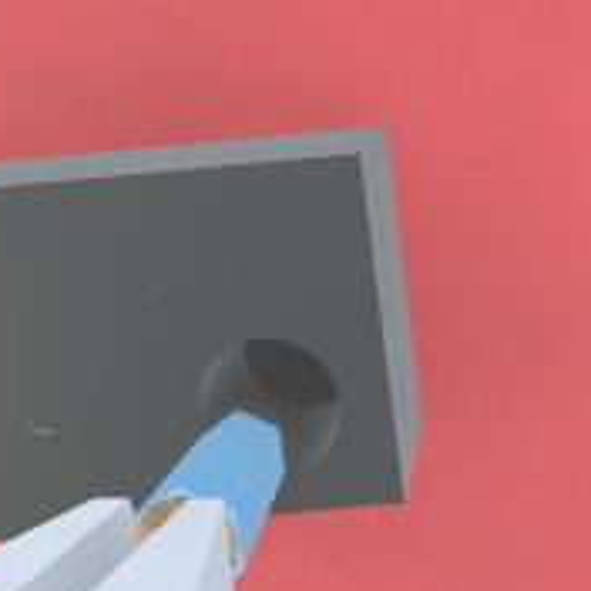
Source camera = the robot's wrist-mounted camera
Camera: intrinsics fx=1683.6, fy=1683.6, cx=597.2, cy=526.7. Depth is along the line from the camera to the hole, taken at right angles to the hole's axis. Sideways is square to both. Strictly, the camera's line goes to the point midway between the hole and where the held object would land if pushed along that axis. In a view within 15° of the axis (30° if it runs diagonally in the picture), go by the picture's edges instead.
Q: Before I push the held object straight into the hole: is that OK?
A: No. Swing the held object's rear end 8 degrees farther from the camera, pivoting on its leading end. Move the held object 0.32 cm closer to the camera. Then guide it straight in.

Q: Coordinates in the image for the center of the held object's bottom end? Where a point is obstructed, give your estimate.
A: x=249, y=444

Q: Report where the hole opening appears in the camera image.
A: x=269, y=408

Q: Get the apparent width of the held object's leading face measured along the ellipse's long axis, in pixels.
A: 71

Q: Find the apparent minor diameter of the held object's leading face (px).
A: 68

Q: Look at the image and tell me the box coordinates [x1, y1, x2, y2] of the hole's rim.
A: [198, 338, 340, 475]

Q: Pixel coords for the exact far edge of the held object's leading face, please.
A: x=231, y=473

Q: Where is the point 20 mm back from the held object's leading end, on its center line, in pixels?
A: x=234, y=467

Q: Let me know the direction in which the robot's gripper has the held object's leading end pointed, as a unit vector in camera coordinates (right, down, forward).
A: [-0.12, -0.18, 0.98]

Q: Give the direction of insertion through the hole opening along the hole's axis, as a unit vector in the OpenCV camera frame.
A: [-0.05, -0.30, 0.95]

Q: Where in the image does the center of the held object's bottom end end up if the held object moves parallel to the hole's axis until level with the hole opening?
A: x=258, y=428
